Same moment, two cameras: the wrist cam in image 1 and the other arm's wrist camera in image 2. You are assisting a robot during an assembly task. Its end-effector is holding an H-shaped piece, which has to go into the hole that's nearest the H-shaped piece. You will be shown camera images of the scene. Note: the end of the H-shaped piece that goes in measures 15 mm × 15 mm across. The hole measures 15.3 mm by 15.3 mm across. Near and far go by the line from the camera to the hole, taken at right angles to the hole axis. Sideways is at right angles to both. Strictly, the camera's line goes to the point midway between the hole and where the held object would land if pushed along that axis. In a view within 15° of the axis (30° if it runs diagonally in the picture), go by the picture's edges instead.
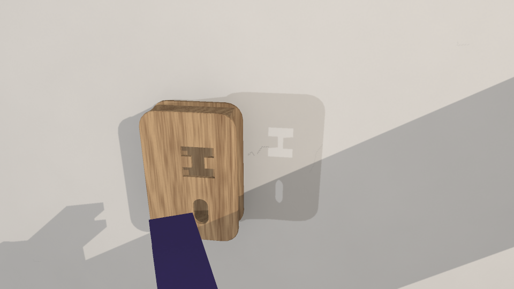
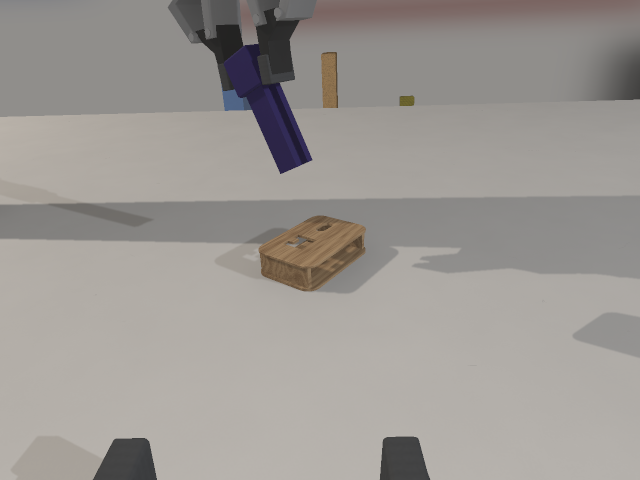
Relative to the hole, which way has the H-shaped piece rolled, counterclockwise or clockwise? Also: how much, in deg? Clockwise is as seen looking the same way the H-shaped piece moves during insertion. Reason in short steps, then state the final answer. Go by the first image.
Across its tip, its midline runs from [150, 238] to [193, 230]
Matched to the hole, that would run from [150, 238] to [193, 230]
So it's rolled about 0°
Answer: 0 degrees
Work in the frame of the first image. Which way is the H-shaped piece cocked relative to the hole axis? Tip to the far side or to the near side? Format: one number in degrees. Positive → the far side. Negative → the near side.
14
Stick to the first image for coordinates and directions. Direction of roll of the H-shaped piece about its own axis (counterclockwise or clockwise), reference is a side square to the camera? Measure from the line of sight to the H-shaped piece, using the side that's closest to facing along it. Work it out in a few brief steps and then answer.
Across its tip, its midline runs from [150, 238] to [193, 230]
Square to the camera, that would run from [151, 240] to [193, 228]
So it's rolled about 6° clockwise
Answer: clockwise
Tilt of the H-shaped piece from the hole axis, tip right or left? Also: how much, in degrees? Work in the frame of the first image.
21 degrees left
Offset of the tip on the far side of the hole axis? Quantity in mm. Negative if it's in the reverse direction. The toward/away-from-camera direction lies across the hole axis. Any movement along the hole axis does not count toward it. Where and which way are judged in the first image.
3.2
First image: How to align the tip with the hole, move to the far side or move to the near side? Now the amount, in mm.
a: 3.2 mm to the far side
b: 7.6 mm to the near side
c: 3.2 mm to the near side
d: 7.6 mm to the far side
c
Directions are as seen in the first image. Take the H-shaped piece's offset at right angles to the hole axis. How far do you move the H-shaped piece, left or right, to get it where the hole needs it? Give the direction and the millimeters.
5.7 mm left
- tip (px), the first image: [172, 234]
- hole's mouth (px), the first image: [197, 162]
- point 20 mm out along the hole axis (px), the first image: [184, 183]
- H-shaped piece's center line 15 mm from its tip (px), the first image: [178, 260]
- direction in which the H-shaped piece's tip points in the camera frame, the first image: [-0.31, -0.35, 0.88]
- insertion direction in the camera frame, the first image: [0.13, -0.39, 0.91]
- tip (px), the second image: [296, 167]
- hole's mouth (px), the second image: [299, 241]
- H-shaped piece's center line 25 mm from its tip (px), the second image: [279, 127]
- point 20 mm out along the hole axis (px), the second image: [297, 212]
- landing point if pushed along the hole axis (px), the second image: [301, 237]
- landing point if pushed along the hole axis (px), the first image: [205, 173]
